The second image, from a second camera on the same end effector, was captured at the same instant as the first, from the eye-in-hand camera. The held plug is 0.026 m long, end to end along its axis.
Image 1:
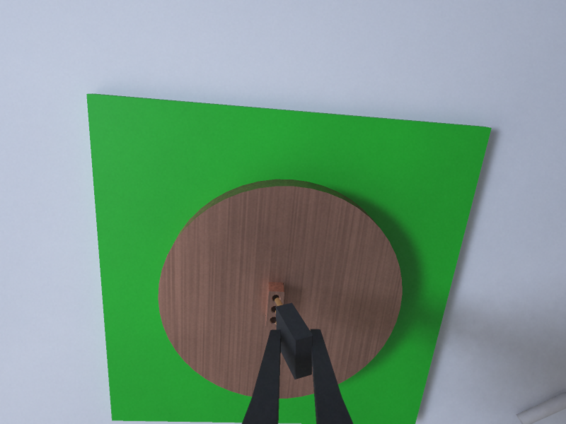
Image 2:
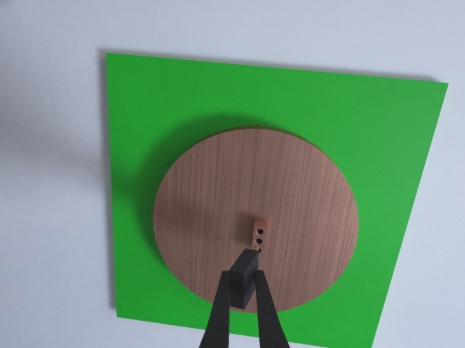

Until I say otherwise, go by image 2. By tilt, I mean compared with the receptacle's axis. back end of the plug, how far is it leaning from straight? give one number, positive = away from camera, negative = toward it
-2.1°
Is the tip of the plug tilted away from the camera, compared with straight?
Yes
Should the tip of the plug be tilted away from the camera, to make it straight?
No
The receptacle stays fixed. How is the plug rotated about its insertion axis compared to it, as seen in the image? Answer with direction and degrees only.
counterclockwise 6.5 degrees
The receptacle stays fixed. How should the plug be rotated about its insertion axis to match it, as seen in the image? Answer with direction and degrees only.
clockwise 6.5 degrees
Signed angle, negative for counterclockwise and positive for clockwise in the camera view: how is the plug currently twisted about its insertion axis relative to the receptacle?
-6.5°
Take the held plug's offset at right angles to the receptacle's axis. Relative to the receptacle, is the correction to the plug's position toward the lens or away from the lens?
Toward the lens
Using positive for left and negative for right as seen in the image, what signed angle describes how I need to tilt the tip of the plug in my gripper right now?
16.3°
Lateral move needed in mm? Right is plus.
0.7 mm
